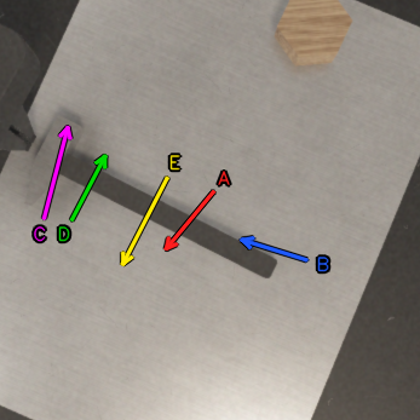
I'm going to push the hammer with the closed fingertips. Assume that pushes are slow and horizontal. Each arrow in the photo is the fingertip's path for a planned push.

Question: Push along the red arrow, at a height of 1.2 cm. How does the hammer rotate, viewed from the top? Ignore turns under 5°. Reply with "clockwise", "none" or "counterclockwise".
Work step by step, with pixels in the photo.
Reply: The push goes from (213, 191) to (166, 248).
In the photo, it goes mostly down.
The center of mass is at (70, 164).
The push's line passes right of the center of mass.
Pushing down, right of the center of mass, turns it clockwise.
Answer: clockwise
